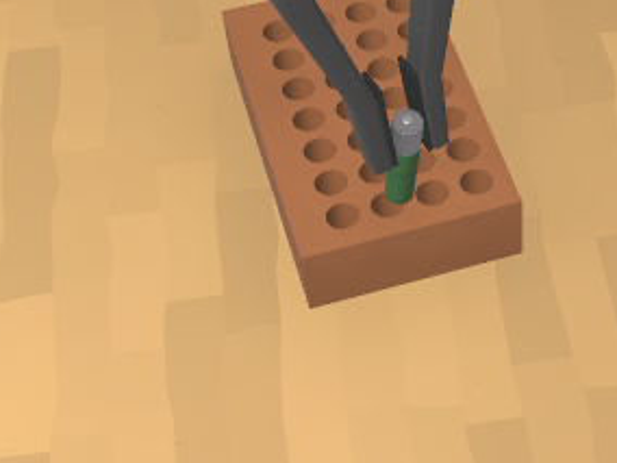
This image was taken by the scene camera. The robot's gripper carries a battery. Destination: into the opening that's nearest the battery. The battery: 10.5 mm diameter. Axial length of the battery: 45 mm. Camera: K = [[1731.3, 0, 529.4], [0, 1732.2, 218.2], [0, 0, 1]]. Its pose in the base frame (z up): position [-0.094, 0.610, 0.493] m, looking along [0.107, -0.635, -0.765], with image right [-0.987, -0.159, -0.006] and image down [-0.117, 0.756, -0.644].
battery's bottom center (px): (399, 192)
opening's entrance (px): (387, 204)
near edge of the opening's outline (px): (389, 217)
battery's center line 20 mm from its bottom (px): (403, 161)
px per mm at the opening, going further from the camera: 2.1
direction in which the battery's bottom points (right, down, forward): [-0.13, 0.52, 0.84]
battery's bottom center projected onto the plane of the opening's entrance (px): (399, 199)
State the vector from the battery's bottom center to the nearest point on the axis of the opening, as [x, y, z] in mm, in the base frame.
[3.7, 2.9, 0.0]
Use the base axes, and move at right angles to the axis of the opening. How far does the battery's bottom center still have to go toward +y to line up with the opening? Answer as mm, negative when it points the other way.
3
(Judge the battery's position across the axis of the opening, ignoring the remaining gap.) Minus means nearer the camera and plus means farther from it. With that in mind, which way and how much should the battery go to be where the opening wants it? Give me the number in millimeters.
-2 mm
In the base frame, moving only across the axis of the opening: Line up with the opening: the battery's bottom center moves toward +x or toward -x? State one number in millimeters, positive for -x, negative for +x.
-4
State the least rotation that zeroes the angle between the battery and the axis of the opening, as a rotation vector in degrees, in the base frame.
[7, 9, 0]
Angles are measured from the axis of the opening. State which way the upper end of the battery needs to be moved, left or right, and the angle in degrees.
Left, 7 degrees
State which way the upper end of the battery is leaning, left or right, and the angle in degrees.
Right, 7 degrees
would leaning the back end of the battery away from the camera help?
yes
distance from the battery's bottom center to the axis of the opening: 5 mm
